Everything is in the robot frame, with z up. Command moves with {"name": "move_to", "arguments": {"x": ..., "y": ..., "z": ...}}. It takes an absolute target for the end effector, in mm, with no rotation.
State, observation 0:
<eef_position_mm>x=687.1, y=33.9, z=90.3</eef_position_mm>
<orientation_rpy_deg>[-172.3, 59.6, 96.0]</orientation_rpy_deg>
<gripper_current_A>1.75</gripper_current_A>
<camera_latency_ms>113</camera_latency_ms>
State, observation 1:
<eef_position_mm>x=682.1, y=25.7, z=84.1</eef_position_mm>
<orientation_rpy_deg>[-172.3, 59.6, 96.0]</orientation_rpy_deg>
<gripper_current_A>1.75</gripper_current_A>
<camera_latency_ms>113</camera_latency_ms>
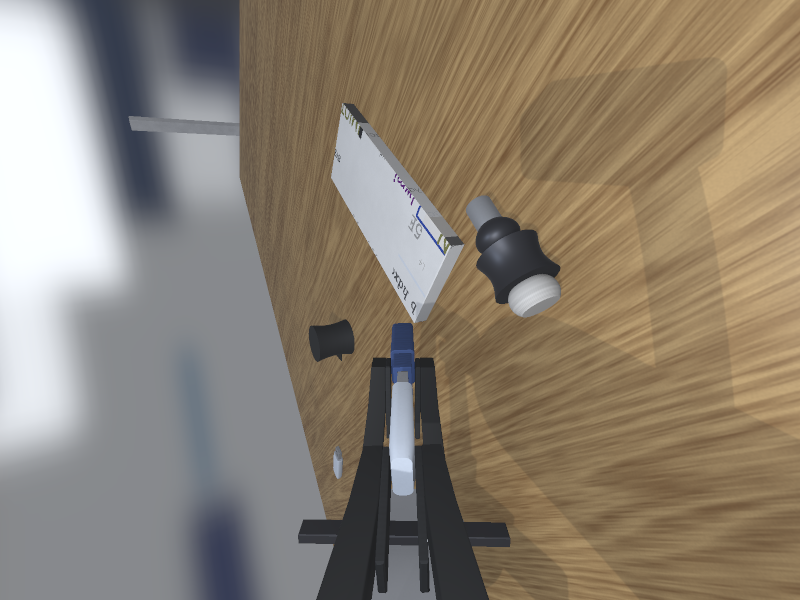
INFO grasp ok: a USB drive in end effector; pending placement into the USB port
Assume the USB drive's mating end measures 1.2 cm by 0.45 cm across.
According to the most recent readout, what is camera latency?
113 ms

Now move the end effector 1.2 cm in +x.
{"name": "move_to", "arguments": {"x": 694.1, "y": 25.7, "z": 84.1}}
